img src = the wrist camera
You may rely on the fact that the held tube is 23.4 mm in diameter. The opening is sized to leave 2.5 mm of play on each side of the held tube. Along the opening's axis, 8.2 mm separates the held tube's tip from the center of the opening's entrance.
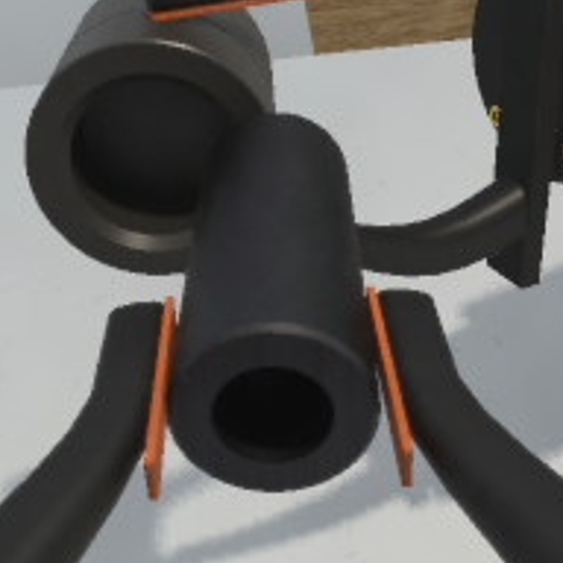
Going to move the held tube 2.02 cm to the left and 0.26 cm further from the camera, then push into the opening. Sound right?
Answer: Yes. It's already straight, so go ahead.

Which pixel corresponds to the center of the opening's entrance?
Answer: (152,166)

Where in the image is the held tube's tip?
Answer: (275,180)

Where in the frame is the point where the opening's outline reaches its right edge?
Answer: (236,172)

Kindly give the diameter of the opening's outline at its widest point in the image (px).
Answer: 170

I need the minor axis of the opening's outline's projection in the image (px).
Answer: 154

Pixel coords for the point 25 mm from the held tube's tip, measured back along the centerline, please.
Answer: (274,258)

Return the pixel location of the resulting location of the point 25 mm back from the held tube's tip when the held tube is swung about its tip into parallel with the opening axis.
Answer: (281,255)

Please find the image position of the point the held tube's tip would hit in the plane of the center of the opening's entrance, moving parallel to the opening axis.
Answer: (274,160)
